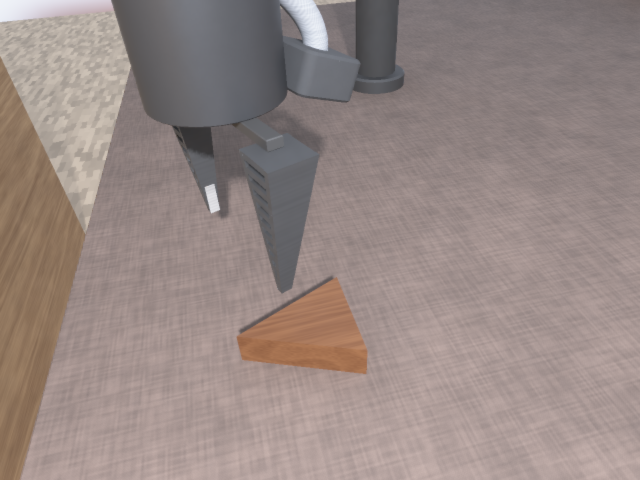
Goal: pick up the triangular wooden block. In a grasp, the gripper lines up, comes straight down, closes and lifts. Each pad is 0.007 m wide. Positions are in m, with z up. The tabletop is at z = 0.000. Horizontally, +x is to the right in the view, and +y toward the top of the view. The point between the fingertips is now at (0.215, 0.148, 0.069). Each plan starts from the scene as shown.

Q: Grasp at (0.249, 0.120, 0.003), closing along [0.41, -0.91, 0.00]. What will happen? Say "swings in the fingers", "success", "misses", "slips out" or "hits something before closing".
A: success

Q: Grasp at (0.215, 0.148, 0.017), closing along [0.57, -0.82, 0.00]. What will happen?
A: A finger hits the triangular wooden block on the way in.

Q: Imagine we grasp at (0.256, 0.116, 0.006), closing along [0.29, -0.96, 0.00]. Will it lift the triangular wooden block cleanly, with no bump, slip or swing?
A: Yes

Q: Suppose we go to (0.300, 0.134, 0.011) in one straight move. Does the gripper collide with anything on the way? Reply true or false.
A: false

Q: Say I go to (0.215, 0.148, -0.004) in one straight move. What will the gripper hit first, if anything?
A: The triangular wooden block

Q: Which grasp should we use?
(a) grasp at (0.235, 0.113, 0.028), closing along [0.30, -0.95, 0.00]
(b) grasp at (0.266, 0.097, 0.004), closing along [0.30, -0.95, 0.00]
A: (b)

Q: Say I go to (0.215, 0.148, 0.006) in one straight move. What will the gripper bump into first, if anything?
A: The triangular wooden block

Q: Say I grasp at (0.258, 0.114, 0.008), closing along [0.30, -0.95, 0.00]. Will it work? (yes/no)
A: yes

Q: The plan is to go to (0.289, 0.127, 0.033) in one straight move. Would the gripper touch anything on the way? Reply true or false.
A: false

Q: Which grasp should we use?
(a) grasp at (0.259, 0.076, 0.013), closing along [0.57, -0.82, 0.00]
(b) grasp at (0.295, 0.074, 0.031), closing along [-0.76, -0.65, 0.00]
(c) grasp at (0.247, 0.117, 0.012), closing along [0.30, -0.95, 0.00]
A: (c)
